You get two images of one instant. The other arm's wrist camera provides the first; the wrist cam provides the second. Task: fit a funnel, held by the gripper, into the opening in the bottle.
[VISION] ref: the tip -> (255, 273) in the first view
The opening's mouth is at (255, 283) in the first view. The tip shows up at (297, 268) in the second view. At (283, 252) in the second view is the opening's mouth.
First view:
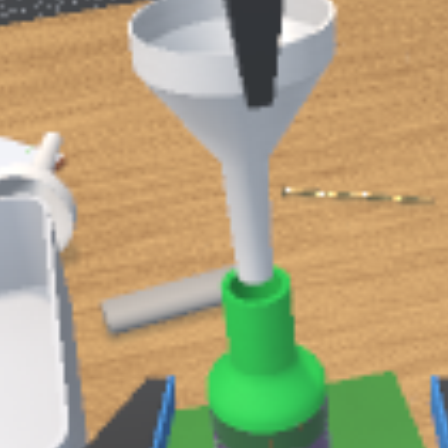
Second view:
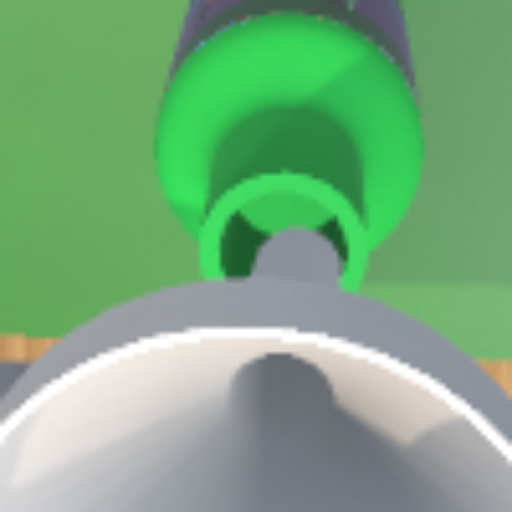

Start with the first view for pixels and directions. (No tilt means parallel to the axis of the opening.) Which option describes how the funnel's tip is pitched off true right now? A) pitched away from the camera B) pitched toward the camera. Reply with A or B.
B
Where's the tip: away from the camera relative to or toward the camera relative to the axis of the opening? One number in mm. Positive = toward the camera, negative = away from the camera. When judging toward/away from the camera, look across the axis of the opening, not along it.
+1.8
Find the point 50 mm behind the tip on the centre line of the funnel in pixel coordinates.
(240, 113)
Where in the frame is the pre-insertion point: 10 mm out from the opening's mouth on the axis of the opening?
(252, 255)
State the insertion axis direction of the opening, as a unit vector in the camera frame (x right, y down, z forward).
[0.05, 0.83, 0.56]
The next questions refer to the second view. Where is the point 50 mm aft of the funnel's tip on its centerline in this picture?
(272, 465)
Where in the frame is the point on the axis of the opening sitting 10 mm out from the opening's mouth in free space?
(281, 284)
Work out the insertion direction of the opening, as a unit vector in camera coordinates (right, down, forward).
[0.03, -0.34, 0.94]
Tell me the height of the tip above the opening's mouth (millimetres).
5.1 mm
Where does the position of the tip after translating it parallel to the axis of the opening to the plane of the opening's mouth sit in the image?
(298, 252)
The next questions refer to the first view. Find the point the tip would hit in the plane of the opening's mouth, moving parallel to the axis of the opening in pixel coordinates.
(257, 287)
